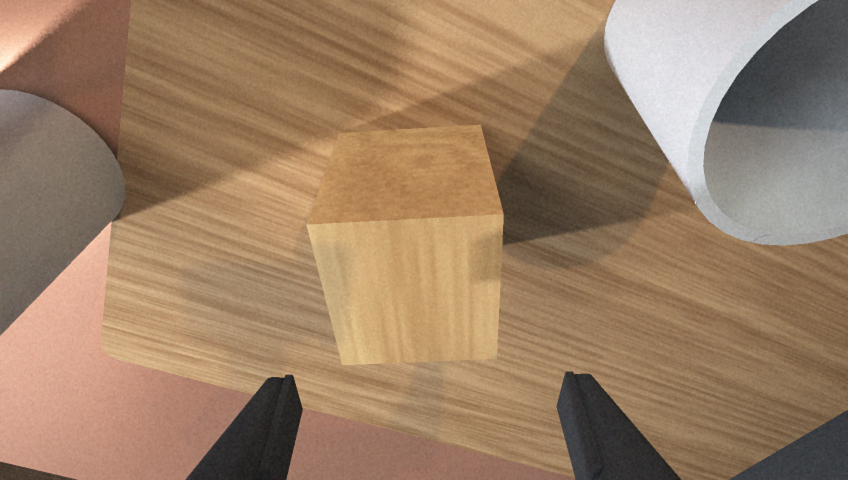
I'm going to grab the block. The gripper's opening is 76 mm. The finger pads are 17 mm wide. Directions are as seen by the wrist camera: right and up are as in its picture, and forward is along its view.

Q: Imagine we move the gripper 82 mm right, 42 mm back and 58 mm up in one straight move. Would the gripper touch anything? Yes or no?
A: No
